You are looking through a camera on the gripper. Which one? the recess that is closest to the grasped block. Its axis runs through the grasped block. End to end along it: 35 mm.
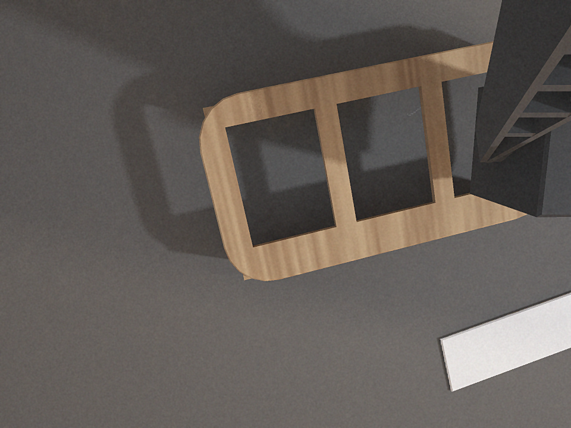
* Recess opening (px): (487, 132)
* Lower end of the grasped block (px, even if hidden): (508, 141)
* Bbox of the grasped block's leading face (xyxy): [471, 90, 546, 191]
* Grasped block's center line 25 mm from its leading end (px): (564, 144)
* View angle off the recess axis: 34 degrees
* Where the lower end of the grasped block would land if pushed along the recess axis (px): (486, 140)
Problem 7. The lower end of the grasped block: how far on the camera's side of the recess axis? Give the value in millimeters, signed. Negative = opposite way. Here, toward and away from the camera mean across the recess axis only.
-0.1
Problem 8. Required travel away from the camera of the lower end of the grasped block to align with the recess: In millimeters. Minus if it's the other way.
-0.1
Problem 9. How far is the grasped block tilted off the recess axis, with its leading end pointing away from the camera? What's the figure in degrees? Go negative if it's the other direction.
9
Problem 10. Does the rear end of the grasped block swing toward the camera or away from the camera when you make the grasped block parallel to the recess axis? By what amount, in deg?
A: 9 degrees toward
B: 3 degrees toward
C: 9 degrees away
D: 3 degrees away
C
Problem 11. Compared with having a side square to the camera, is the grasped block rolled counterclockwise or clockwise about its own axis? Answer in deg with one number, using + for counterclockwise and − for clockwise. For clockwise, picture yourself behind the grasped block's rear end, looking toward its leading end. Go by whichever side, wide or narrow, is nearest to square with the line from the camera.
3
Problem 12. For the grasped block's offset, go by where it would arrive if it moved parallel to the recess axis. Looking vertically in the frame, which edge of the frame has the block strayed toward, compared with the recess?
The bottom edge
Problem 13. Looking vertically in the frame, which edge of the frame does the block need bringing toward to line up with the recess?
The top edge
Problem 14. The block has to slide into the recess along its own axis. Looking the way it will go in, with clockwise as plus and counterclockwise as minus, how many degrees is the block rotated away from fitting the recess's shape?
+11°
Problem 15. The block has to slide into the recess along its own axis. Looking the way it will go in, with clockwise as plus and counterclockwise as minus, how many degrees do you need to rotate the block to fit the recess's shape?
-11°
